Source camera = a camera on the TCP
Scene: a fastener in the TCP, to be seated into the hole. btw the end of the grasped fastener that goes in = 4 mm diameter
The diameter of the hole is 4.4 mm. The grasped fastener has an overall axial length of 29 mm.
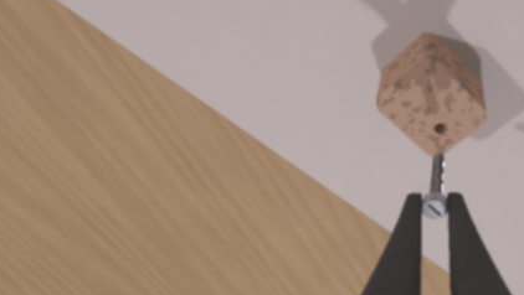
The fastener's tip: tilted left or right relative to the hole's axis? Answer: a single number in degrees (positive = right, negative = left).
3
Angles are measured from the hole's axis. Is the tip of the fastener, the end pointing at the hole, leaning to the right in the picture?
Yes
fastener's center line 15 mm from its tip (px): [436, 183]
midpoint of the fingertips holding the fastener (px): [434, 198]
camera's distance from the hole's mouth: 19.7 cm
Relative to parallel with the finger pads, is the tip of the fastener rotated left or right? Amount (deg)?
3° right
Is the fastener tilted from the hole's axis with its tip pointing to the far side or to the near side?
far side
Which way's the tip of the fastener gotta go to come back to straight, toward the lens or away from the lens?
Toward
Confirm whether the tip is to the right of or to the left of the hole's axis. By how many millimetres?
0.5 mm left
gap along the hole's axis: 16.7 mm
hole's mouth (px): [440, 128]
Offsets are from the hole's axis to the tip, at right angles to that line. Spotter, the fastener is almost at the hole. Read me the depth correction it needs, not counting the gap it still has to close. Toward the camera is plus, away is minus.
+1.1 mm
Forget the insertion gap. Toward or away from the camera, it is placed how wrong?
Too far away from the camera
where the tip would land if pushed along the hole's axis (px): [438, 131]
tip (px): [438, 157]
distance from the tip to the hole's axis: 1.2 mm
